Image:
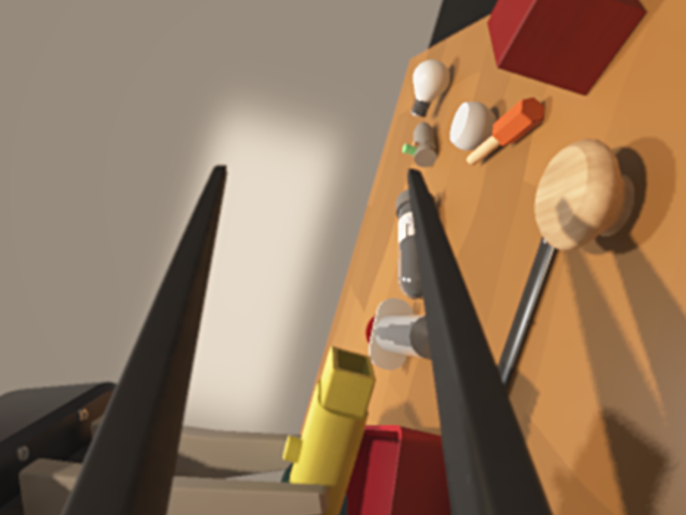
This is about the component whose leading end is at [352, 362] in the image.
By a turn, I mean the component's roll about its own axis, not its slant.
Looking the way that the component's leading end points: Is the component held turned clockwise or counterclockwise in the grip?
clockwise
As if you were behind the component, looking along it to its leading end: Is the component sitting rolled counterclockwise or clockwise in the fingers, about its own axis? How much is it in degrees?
13.3° clockwise
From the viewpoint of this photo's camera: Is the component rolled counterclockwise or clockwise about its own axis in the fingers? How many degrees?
13.3° counterclockwise
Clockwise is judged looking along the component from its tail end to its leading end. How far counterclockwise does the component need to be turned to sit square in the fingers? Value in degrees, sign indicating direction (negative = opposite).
13.3
